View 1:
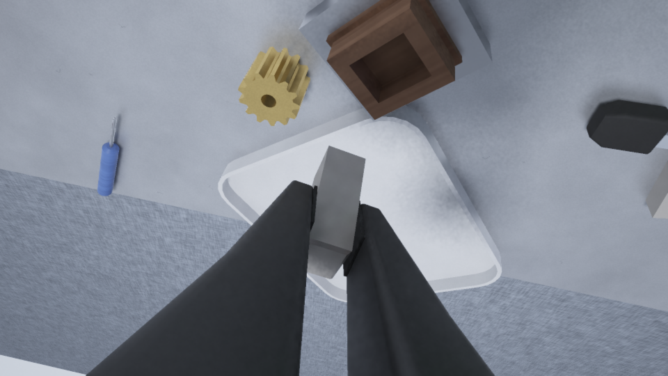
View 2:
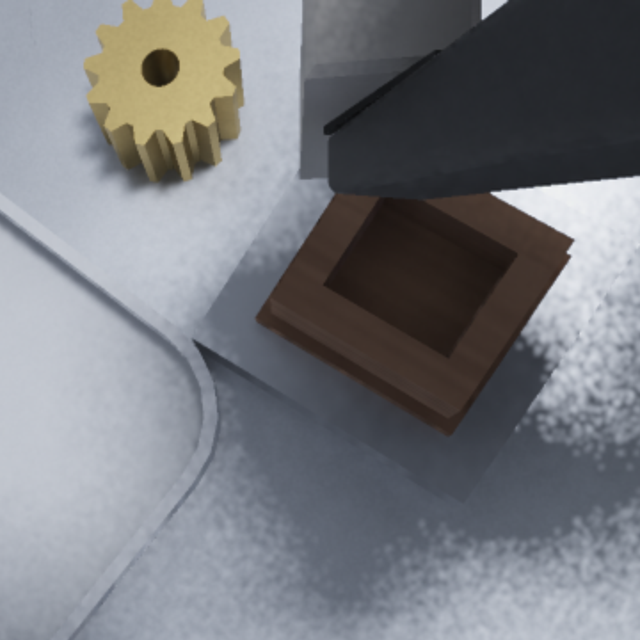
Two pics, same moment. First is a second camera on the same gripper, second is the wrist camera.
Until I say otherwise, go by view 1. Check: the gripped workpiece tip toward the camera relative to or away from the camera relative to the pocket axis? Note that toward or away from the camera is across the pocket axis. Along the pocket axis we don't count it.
away
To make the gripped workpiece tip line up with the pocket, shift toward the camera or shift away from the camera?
toward
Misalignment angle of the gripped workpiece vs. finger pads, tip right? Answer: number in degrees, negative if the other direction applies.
0
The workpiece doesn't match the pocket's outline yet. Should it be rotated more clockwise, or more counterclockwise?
It should be rotated more clockwise.
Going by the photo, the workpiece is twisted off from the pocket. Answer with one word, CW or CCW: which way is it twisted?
CCW
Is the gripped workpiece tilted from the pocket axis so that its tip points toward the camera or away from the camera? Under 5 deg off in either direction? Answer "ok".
ok
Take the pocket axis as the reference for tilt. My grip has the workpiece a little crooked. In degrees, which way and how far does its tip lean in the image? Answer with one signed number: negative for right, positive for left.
2°
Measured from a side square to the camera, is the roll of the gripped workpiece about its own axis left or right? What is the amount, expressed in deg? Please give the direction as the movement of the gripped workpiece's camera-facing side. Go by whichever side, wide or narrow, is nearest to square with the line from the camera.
right, 11 deg
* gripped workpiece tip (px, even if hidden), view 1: (339, 166)
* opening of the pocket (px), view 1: (390, 70)
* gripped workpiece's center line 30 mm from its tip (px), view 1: (322, 247)
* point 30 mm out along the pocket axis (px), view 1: (381, 123)
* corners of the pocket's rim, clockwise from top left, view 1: (349, 65), (403, 32), (431, 75), (378, 103)
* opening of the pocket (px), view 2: (418, 269)
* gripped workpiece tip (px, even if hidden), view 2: (364, 129)
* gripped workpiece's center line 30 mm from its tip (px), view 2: (387, 24)
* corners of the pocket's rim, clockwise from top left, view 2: (389, 181), (518, 253), (448, 358), (322, 285)
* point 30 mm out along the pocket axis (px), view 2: (447, 216)
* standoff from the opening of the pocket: 42.7 mm
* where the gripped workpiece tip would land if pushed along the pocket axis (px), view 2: (344, 225)
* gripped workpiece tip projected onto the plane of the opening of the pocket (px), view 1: (359, 87)
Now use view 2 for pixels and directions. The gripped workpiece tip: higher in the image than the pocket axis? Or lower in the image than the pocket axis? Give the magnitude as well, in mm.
higher, 7.6 mm
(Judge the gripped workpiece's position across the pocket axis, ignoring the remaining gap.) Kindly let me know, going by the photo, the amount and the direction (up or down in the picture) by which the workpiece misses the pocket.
Up, 7.6 mm
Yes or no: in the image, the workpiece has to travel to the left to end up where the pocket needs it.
No
